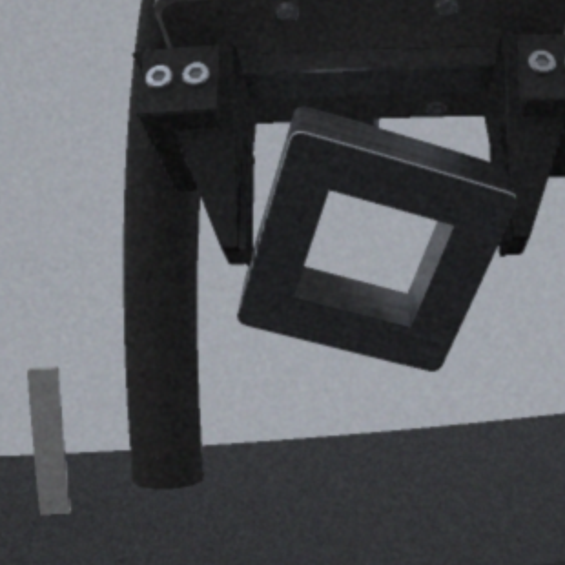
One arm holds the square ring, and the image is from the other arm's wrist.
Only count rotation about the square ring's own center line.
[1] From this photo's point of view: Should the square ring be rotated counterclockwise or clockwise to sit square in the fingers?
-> counterclockwise
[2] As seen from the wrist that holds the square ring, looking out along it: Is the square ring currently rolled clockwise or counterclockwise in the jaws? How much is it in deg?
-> counterclockwise, 20 degrees
